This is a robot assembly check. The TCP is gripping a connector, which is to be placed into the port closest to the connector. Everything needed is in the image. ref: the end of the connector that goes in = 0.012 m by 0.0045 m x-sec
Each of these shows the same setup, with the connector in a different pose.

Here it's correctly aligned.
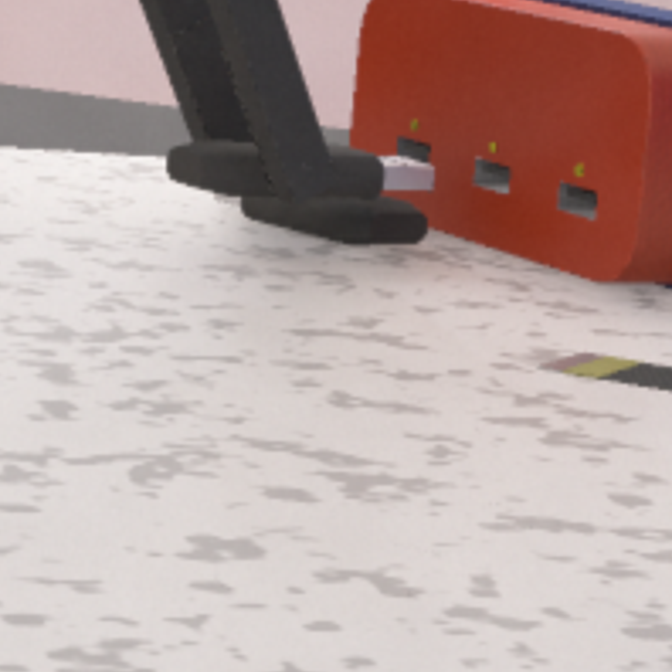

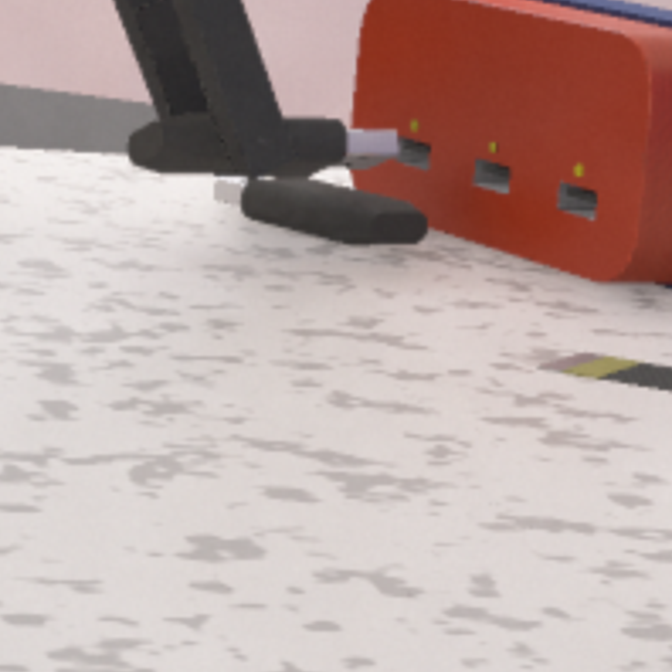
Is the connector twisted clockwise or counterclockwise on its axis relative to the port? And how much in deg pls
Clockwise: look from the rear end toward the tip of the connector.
counterclockwise, 21°

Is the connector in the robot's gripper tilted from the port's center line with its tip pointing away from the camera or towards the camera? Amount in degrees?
0°

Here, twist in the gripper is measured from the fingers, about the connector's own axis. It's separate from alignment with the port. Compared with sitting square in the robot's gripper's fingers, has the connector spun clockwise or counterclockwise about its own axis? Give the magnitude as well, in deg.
counterclockwise, 21°

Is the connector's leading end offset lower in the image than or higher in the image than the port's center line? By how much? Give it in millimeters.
higher, 4.1 mm

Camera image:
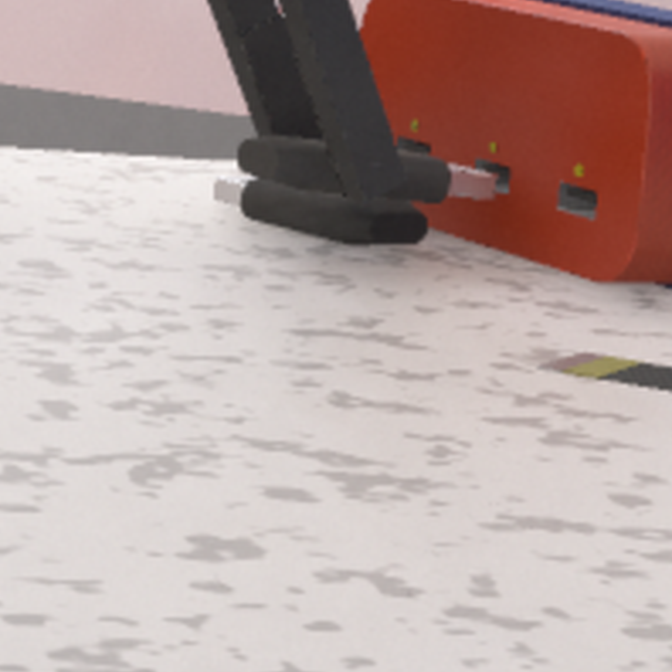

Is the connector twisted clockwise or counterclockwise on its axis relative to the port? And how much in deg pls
0°

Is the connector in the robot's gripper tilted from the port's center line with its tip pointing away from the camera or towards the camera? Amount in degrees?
away, 4°

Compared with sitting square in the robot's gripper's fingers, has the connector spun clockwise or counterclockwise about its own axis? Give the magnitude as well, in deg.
0°

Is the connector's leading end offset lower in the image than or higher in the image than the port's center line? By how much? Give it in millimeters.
lower, 1.3 mm

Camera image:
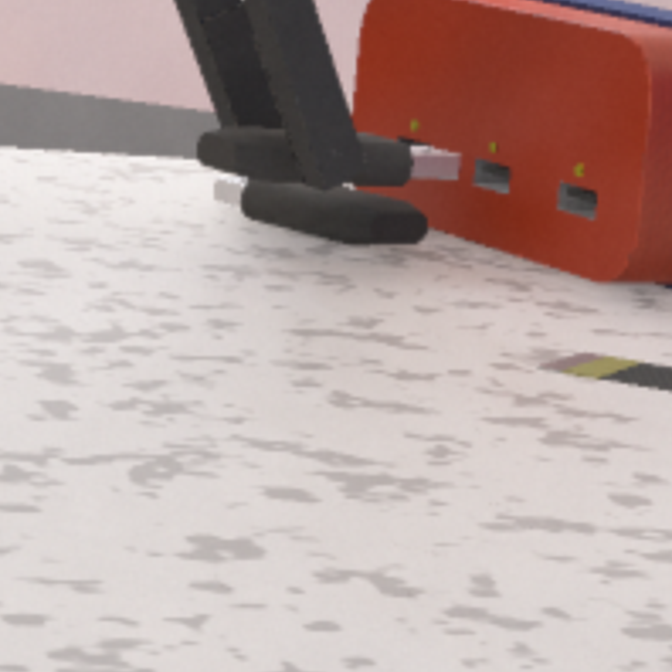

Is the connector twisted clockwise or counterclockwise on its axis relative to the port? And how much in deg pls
0°

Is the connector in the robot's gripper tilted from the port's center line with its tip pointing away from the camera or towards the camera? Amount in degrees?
away, 3°

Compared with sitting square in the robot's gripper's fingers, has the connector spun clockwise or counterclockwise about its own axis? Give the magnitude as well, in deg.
0°

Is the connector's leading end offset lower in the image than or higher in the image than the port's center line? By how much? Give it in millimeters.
higher, 2.1 mm

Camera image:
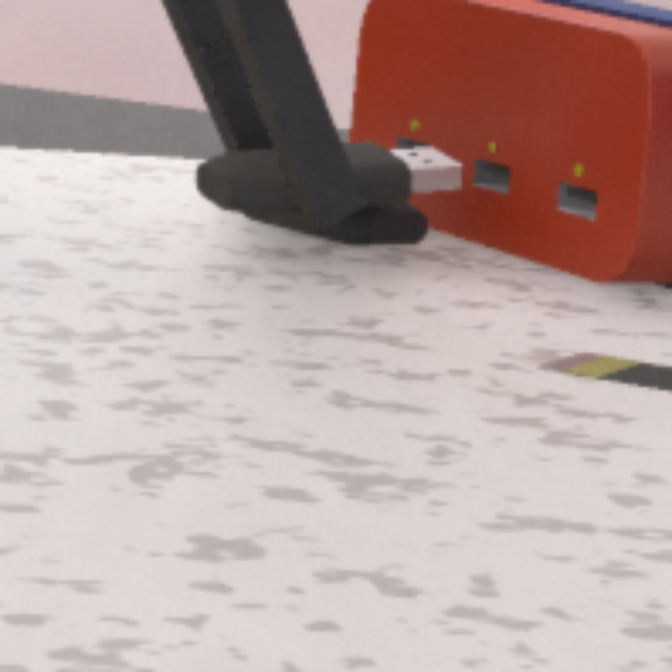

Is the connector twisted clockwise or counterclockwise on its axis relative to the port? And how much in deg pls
clockwise, 8°

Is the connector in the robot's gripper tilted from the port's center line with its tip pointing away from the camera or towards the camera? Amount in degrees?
towards, 1°

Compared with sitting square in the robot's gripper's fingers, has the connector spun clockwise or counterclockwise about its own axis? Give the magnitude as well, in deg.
counterclockwise, 1°

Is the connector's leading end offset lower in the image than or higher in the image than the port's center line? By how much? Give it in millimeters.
higher, 1.3 mm

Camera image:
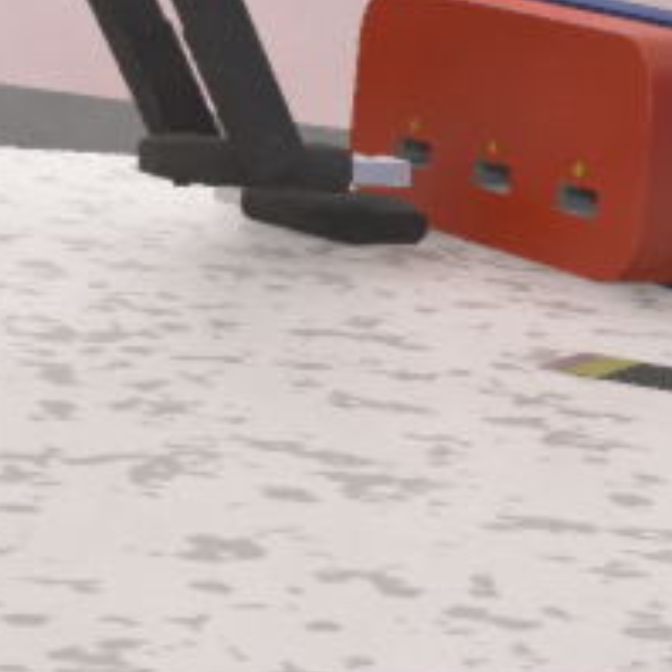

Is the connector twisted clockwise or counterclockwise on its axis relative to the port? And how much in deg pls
counterclockwise, 3°

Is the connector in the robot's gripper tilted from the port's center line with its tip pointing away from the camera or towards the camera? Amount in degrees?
towards, 10°

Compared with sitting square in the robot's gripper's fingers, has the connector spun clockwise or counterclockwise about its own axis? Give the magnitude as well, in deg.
clockwise, 9°

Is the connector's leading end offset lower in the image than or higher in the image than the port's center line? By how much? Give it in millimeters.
higher, 0.2 mm

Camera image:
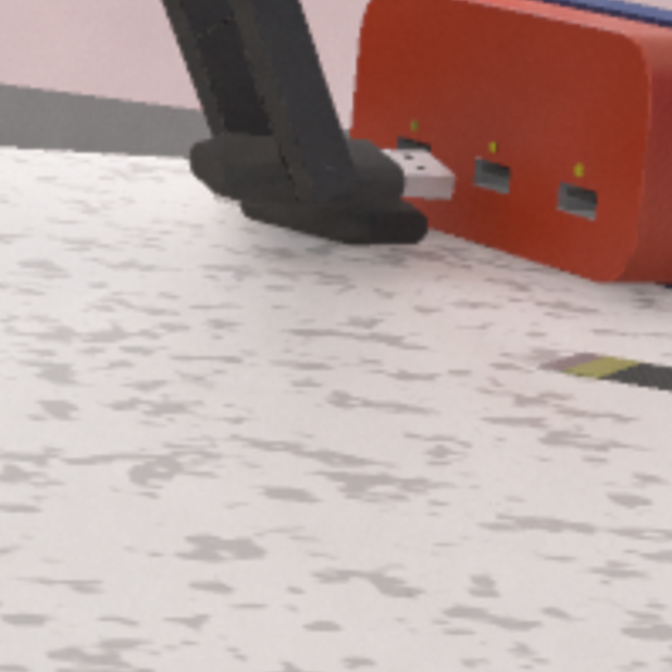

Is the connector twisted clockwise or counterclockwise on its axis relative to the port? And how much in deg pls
clockwise, 14°

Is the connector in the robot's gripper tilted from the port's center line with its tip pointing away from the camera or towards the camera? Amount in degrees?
0°

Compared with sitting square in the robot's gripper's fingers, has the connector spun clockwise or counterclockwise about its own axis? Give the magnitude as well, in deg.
clockwise, 14°

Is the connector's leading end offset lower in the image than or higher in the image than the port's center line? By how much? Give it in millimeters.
0.0 mm

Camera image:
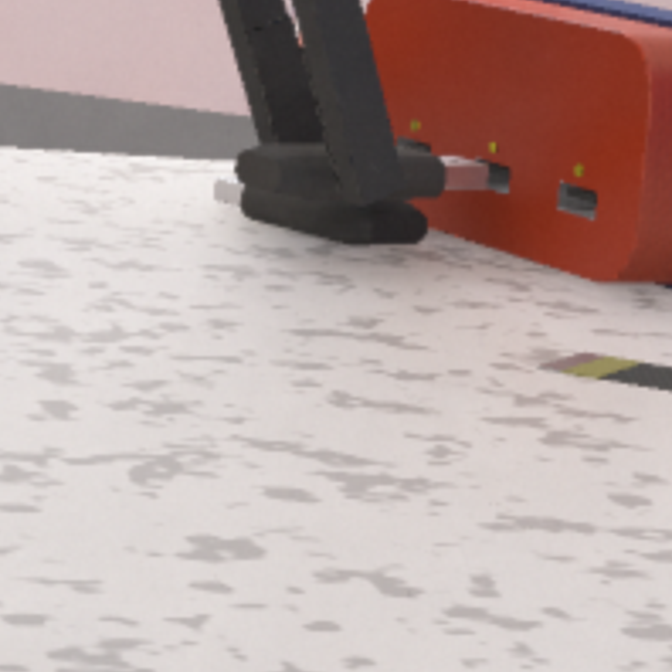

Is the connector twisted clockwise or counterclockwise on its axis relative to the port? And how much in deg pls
0°

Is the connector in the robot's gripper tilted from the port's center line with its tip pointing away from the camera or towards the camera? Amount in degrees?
away, 7°

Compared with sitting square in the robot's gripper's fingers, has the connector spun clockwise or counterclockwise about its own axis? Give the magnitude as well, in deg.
0°

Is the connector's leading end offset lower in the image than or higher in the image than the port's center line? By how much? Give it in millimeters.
higher, 0.6 mm
